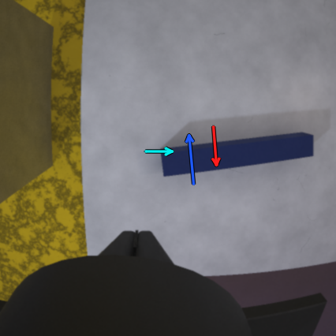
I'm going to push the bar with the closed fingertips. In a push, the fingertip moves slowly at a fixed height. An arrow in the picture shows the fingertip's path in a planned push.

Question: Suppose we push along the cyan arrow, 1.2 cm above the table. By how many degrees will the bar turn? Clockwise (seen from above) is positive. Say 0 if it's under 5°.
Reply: 0
